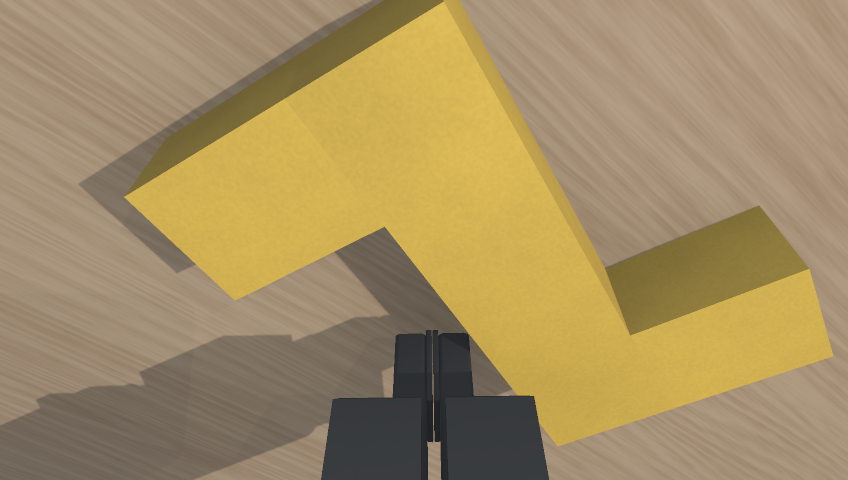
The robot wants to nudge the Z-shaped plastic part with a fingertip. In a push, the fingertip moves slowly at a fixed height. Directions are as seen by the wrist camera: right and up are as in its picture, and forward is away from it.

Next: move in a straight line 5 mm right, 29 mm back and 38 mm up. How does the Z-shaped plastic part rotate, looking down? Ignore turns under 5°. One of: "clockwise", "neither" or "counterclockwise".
clockwise

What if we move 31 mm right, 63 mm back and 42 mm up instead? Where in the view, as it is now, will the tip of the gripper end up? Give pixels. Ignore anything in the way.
[674, 123]
